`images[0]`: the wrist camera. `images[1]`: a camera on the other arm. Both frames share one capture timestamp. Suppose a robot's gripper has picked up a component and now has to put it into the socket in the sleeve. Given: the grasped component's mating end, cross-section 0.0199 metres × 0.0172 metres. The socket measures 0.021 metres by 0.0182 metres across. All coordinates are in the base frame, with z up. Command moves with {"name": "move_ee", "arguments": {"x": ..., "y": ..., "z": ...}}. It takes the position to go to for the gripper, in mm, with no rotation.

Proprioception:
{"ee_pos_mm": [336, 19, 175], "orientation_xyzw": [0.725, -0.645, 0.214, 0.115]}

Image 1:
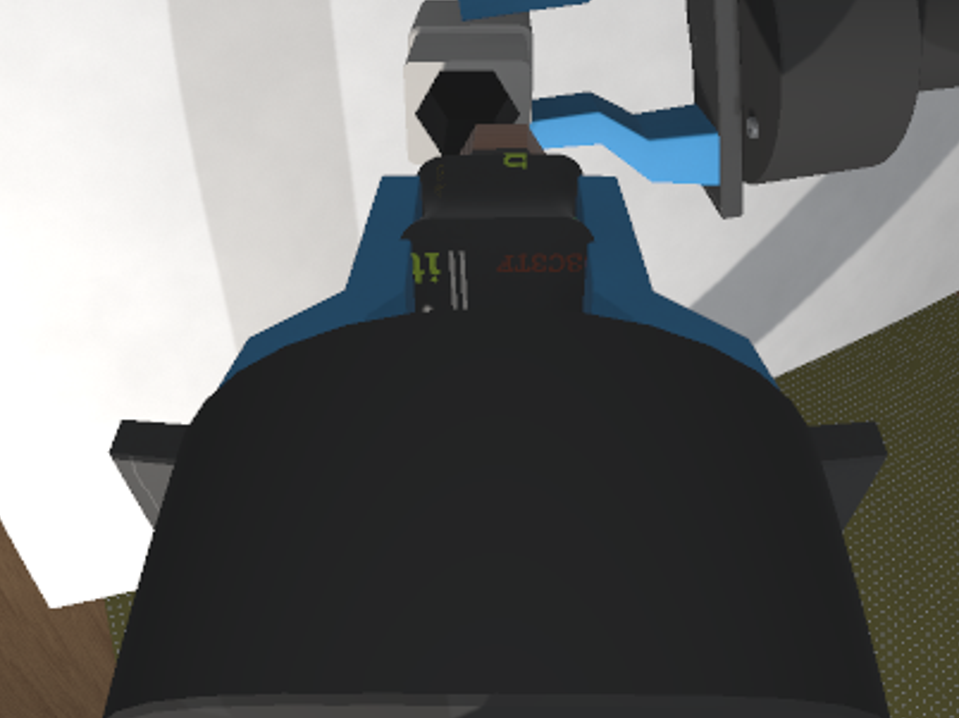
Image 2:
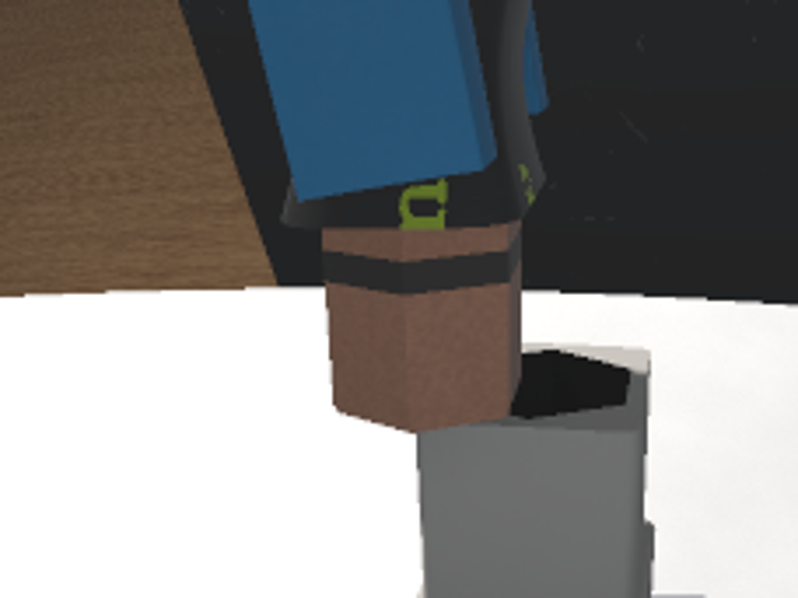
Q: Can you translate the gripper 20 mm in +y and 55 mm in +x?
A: {"name": "move_ee", "arguments": {"x": 391, "y": 39, "z": 175}}
